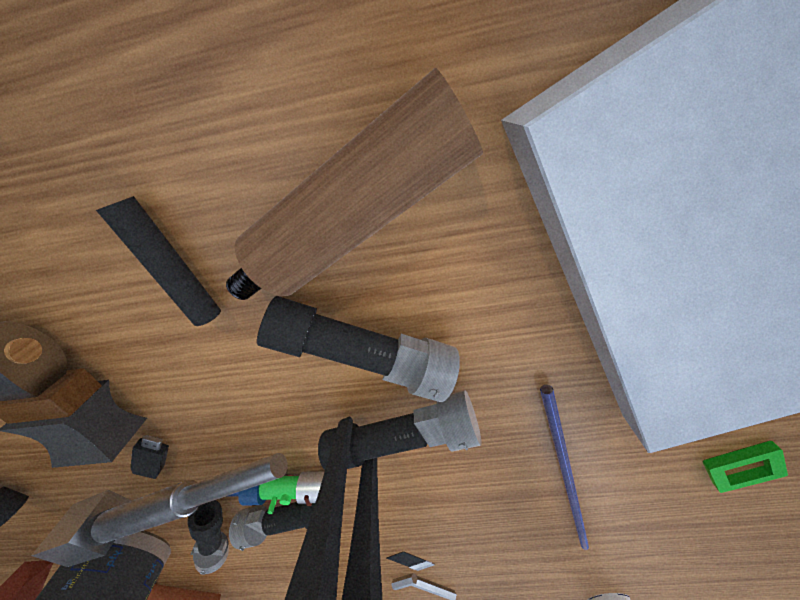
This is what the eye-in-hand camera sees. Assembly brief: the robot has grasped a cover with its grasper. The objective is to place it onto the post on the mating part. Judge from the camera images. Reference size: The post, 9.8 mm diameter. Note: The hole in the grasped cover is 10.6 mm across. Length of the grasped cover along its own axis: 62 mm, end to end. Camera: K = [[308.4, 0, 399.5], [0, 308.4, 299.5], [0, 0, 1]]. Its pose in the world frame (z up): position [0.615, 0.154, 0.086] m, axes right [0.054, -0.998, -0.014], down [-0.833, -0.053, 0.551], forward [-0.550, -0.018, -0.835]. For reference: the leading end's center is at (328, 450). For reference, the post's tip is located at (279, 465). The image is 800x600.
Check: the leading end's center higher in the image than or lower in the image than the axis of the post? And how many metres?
Lower, 0.0011 m

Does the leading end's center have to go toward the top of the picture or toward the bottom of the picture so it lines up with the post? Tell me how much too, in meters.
Up, 0.0011 m

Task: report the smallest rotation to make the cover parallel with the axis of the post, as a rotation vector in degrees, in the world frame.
[0, 0, 8]

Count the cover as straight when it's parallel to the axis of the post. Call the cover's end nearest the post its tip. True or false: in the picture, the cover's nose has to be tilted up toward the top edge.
False

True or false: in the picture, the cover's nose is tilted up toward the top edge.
True

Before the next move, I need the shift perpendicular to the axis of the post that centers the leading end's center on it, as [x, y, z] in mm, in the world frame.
[3.6, 2.4, 2.0]

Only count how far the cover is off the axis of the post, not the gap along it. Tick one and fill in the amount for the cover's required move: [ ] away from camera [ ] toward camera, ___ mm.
Toward camera, 4.6 mm

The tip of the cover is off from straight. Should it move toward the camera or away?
away

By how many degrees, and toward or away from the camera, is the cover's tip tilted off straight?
6.1 degrees, toward the camera.

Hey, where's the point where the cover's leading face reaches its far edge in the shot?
(338, 447)

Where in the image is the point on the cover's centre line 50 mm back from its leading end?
(442, 424)

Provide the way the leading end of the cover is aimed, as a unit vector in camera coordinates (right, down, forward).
[-0.92, 0.31, 0.23]

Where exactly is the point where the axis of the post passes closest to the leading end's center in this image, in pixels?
(321, 450)

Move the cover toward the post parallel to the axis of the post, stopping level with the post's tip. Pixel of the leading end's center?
(287, 465)
